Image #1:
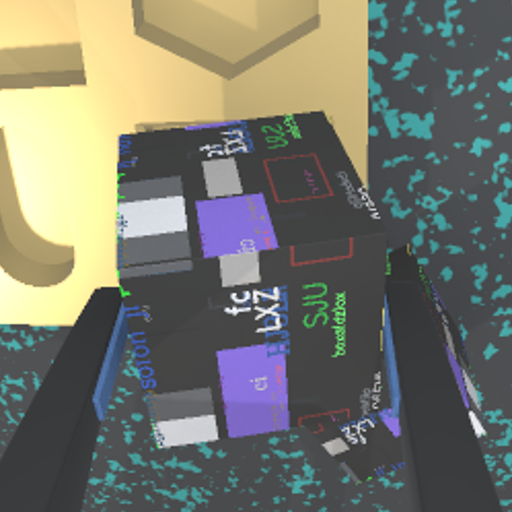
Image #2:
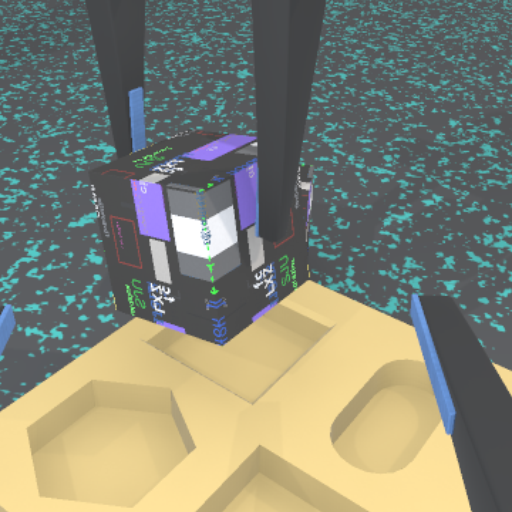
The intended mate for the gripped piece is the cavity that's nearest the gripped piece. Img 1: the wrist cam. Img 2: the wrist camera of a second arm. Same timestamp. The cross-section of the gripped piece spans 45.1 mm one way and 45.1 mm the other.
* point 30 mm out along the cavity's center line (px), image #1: (230, 273)
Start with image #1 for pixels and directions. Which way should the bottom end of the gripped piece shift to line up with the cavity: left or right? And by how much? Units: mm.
right, 2.2 mm
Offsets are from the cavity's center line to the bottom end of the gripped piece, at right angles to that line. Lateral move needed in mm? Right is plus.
2.2 mm
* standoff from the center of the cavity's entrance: 23.6 mm
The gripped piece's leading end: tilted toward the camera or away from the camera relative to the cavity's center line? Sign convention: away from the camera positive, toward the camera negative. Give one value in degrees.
0
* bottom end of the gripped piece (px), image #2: (214, 294)
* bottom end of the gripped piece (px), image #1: (230, 209)
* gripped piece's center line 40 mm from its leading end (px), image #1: (255, 324)
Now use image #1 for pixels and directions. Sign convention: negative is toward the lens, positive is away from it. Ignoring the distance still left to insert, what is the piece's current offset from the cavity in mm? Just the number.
-13.1
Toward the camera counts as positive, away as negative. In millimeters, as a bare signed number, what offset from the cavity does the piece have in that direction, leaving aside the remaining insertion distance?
13.1
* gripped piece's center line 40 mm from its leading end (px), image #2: (197, 180)
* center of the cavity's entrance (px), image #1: (239, 207)
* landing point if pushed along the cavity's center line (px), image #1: (237, 162)
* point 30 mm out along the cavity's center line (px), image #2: (240, 260)
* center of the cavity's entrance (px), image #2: (239, 330)
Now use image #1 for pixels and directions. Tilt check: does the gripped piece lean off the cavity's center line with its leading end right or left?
left
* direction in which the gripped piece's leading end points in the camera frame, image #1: [-0.20, -0.50, 0.84]
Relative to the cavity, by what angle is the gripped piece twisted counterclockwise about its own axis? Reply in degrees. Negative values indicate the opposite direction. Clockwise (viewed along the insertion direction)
0
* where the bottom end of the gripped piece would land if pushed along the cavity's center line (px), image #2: (214, 349)
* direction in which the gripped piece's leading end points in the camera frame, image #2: [0.11, 0.93, 0.35]
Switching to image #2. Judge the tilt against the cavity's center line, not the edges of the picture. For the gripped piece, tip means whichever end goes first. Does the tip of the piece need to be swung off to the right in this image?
No.
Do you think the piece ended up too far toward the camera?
Yes
